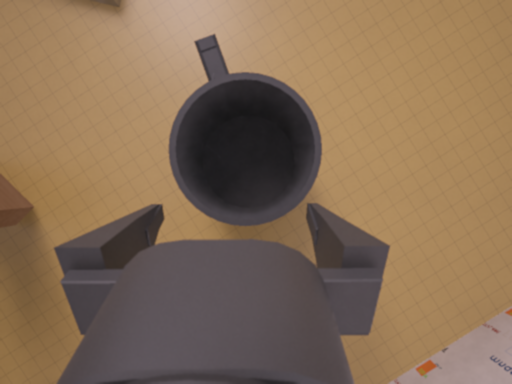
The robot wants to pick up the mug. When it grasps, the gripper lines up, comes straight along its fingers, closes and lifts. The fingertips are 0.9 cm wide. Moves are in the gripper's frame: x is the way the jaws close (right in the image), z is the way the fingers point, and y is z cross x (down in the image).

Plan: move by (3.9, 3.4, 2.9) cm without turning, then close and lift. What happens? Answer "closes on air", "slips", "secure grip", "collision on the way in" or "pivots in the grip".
closes on air

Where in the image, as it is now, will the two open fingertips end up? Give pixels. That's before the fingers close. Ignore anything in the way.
(243, 233) and (355, 233)

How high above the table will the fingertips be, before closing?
3.3 cm
